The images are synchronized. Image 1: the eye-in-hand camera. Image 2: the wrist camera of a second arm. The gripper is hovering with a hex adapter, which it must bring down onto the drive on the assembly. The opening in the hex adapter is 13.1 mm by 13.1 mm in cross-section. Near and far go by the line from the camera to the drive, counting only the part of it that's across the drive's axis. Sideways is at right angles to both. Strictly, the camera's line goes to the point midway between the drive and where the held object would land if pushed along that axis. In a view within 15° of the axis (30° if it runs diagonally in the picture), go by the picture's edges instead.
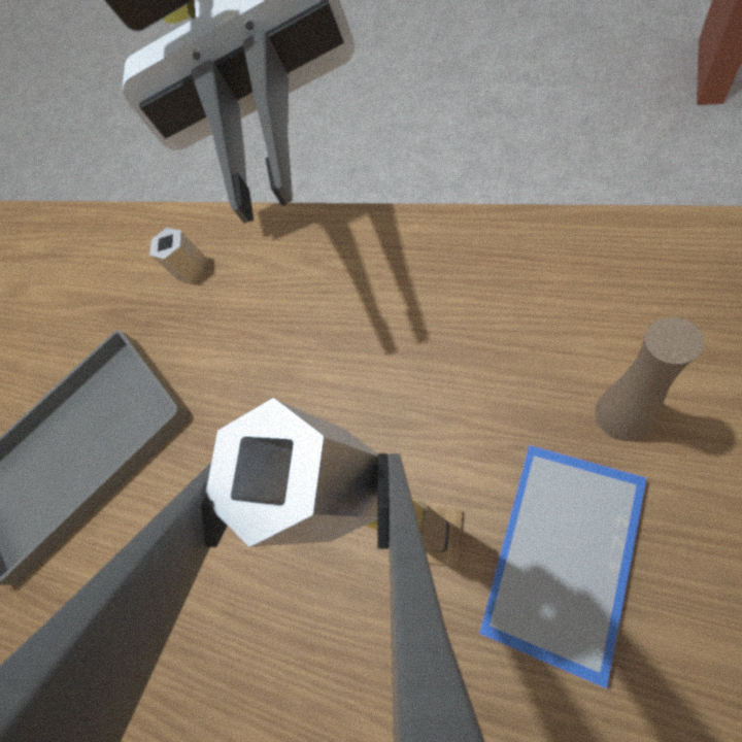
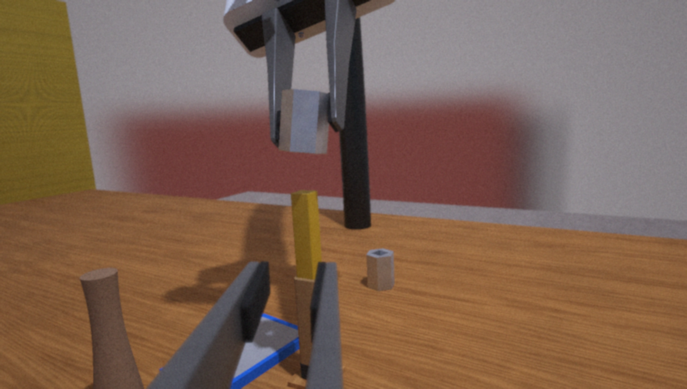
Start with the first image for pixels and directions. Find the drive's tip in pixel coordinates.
[370, 502]
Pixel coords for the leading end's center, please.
[338, 483]
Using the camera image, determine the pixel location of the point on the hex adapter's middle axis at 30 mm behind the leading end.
[277, 472]
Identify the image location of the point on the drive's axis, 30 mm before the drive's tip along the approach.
[338, 485]
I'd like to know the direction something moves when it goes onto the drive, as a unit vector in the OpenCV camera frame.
[0.27, 0.38, 0.89]
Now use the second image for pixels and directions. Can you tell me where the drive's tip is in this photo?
[304, 192]
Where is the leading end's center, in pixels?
[302, 152]
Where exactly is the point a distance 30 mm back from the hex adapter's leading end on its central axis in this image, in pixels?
[306, 102]
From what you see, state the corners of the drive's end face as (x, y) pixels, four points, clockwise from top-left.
[289, 193], [300, 190], [317, 190], [307, 194]
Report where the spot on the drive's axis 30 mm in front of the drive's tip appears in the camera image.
[300, 144]
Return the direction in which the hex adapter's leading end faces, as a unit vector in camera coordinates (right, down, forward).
[-0.08, 0.99, 0.13]
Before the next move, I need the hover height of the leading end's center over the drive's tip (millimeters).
25.2 mm
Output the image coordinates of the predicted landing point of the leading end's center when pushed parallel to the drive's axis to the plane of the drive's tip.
[305, 192]
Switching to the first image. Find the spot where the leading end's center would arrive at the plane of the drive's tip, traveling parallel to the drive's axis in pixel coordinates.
[365, 497]
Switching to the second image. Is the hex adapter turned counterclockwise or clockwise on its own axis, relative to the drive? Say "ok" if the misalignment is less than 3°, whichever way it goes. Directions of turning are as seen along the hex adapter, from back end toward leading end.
ok
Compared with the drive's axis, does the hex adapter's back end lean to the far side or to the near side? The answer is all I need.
far side
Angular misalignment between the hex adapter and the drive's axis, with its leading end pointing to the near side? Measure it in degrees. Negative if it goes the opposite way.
2
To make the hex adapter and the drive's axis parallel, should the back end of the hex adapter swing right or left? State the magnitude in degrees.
left, 8°
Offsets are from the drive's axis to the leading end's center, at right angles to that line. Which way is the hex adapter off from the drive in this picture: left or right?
right
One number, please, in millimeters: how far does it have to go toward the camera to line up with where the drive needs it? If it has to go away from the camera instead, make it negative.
-1.9 mm
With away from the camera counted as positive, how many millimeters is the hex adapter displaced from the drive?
-1.9 mm
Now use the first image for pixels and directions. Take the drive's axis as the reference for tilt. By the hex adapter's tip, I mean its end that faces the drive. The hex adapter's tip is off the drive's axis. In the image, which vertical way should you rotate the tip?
Down
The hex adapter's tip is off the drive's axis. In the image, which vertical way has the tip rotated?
Up
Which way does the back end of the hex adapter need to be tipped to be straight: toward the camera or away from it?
The back end needs to be tipped toward the camera.
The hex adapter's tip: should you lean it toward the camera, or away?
away
